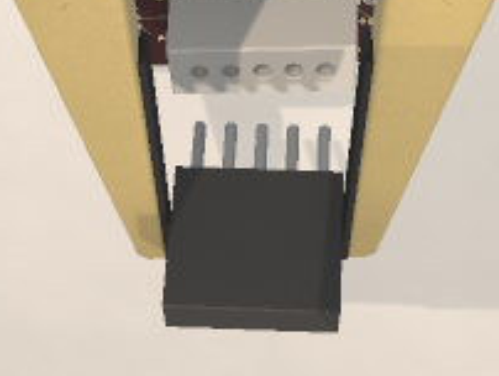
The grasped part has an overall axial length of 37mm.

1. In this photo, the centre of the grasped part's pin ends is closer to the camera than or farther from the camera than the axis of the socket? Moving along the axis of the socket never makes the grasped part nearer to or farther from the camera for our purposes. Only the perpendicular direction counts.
farther

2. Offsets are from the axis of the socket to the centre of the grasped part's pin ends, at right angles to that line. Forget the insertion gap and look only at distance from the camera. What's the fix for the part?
Move it toward the camera.

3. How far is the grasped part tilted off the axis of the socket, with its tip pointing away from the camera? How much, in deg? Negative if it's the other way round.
0.1
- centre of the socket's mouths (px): (262, 72)
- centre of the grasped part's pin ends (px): (262, 127)
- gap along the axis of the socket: 6 mm
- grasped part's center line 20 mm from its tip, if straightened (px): (259, 229)
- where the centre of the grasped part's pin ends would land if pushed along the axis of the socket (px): (263, 98)
